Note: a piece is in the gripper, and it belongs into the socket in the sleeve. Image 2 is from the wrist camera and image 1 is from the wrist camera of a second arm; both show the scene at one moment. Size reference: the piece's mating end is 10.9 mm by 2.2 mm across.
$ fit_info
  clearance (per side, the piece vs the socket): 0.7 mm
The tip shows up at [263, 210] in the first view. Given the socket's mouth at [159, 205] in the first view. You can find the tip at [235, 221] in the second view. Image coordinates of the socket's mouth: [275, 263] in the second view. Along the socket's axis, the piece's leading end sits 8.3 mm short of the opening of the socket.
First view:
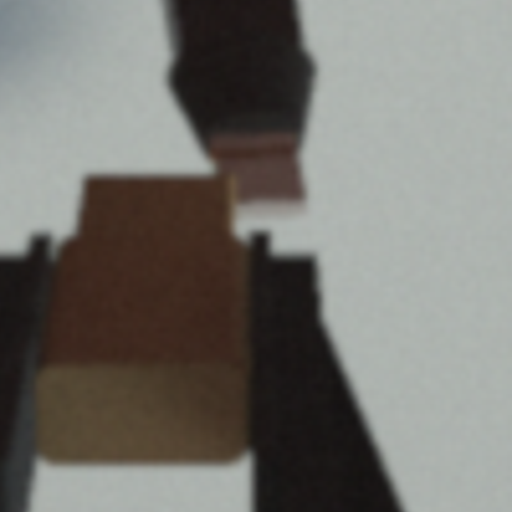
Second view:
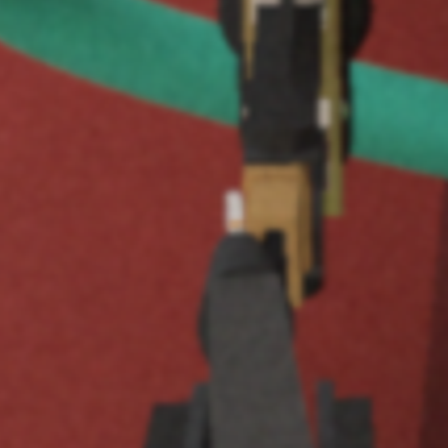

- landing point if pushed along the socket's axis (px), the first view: [264, 249]
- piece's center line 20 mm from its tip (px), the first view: [248, 113]
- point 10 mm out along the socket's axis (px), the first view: [163, 160]
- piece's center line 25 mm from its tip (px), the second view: [244, 310]
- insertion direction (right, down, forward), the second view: [0.00, -0.26, 0.97]
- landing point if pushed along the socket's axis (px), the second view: [238, 199]
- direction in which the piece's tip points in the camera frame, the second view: [-0.11, -0.34, 0.93]
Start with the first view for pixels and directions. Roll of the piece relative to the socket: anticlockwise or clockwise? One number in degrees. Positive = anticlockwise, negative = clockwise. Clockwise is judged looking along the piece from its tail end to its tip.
1
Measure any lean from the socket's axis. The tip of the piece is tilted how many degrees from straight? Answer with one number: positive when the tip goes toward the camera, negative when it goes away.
-6°
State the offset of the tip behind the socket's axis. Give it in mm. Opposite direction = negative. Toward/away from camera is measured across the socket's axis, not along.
5.2
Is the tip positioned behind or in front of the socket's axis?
behind
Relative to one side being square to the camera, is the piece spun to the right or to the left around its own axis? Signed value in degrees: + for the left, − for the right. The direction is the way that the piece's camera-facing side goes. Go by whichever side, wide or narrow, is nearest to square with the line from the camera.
-8
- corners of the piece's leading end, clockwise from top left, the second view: [227, 193], [240, 192], [243, 248], [230, 249]
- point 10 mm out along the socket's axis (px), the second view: [273, 292]
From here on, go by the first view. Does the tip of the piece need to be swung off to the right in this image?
No.
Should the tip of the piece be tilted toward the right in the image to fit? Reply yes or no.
no
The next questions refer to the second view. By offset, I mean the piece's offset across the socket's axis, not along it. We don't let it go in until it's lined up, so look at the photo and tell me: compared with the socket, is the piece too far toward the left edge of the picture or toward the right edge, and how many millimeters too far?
Toward the left edge, 7.0 mm
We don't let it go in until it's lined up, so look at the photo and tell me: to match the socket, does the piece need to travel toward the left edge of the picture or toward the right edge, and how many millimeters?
Toward the right edge, 7.0 mm
